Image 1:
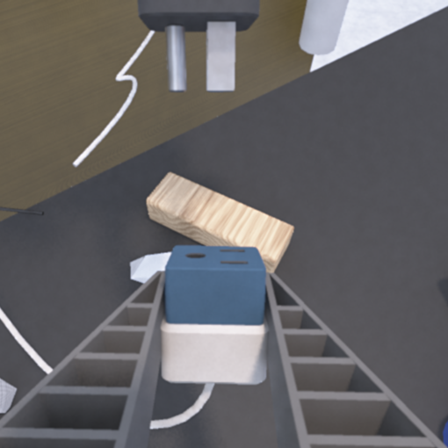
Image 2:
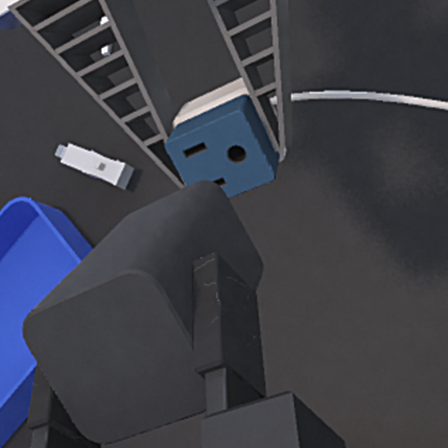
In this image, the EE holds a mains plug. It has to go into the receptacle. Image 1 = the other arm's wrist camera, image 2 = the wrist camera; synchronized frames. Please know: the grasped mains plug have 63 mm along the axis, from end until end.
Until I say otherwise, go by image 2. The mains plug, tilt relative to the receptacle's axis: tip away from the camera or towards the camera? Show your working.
Tip at (206, 224)
50 mm back along its center line: (141, 323)
If it were straight, that would be at (156, 358)
The difference has a component of 24.6 px towards the camera
At about 4.42 px/mm, that's 24.6 / 4.42 = 5.6 mm
Its tail end leans asin(5.6 / 50) = 6° that way, so its tip points away from the camera
=> away

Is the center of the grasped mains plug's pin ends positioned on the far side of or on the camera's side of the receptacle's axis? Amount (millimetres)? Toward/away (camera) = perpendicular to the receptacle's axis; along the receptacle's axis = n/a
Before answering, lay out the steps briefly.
Image 2: tip at (206, 224), receptacle at (219, 161)
Image 1: tip at (200, 92), receptacle at (215, 255)
Let g be the gap along the axis, d the offset away from image 2's camera, and s the offset to the right in image 2
s ≈ 2.8 mm
In image 2 it looks 15.3 mm out along the axis: 0.43 g + 0.91 d - 0.01 s = 15.3
In image 1 it looks 42.6 mm out along the axis: 0.96 g + 0.18 d + 0.2 s = 42.6
Solving: g = 44.6 mm, d = -4.2 mm
=> camera's side, 4.2 mm
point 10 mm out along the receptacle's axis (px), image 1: (216, 222)
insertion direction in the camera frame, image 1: [-0.01, 0.97, 0.26]
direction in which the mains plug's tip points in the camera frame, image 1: [0.01, 0.92, 0.40]
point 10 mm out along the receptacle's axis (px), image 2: (213, 175)
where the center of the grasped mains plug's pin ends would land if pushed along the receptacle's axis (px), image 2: (232, 154)
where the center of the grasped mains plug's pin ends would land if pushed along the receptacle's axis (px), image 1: (199, 256)
